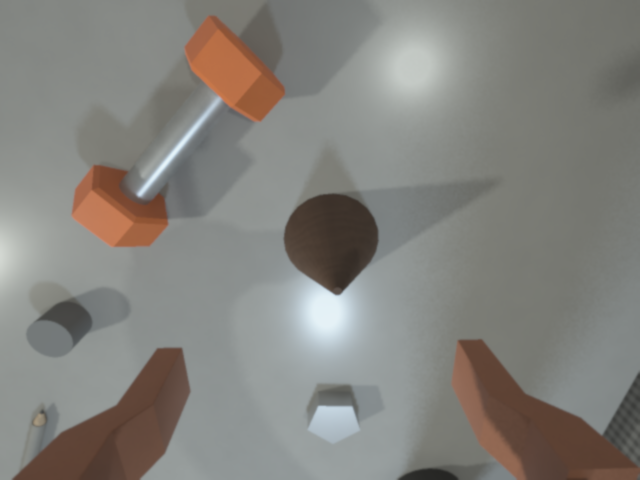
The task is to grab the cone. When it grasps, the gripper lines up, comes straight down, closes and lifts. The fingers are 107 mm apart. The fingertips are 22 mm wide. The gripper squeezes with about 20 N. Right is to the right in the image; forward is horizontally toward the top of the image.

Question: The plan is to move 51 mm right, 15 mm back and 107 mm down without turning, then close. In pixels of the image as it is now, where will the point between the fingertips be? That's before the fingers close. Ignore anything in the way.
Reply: [392, 275]

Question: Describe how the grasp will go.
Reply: It's held firmly, and lifts cleanly.
